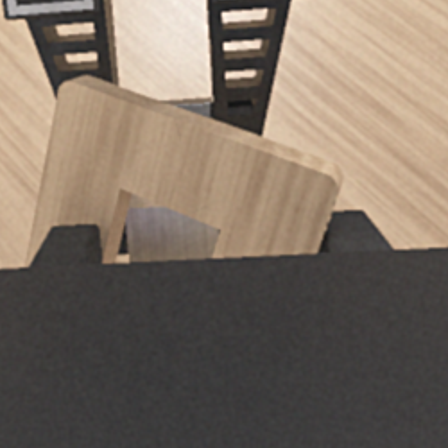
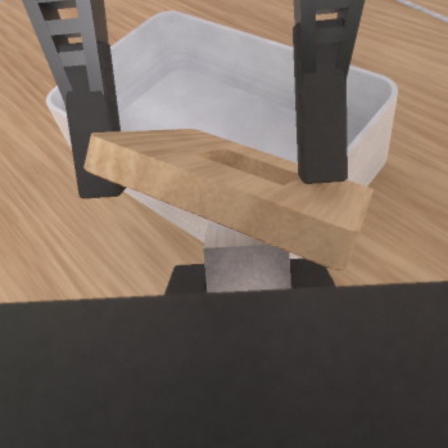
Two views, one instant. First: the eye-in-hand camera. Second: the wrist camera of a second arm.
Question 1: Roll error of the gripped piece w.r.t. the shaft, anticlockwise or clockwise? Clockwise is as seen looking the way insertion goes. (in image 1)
clockwise
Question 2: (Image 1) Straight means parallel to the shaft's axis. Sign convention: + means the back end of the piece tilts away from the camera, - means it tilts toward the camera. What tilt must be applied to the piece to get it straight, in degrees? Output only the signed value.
-2
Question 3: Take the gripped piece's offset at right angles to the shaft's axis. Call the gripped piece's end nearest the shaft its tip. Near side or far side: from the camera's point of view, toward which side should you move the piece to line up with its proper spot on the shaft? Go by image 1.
Far side
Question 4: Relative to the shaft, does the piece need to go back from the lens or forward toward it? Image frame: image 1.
Back from the lens, 5.7 mm.
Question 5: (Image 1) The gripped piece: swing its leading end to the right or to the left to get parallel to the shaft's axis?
left
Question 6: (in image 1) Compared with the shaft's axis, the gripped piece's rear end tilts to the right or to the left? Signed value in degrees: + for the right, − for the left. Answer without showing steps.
-20
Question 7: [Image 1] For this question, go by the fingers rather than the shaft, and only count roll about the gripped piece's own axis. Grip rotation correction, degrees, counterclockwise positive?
+19°
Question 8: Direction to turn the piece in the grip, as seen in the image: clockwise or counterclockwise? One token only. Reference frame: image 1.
counterclockwise
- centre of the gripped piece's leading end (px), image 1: (170, 241)
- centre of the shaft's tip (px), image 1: (173, 249)
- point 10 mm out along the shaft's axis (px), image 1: (172, 274)
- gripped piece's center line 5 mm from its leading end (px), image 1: (158, 253)
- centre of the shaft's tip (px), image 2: (245, 232)
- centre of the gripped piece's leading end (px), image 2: (242, 194)
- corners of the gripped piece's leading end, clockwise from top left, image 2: (78, 168), (187, 151), (364, 214), (343, 274)
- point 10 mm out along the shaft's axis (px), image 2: (241, 186)
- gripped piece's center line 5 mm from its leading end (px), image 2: (249, 170)
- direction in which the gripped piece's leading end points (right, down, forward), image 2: [-0.27, 0.93, 0.24]
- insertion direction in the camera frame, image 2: [0.08, 0.98, 0.21]
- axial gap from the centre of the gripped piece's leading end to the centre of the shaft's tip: 9.6 mm
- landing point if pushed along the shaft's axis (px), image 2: (245, 241)
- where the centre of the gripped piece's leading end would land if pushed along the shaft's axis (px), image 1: (171, 220)
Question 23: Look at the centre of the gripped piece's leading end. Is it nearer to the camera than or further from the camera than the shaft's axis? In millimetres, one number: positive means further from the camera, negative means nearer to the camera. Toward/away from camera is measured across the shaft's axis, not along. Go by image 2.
-5.7
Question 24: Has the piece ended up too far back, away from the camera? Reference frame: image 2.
No
